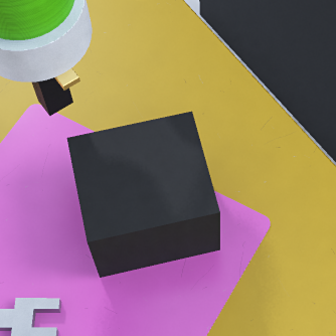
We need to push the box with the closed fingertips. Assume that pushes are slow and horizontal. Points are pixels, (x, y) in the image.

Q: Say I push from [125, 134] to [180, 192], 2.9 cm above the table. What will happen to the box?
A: It slides, and turns clockwise by about 30° (seen from above).
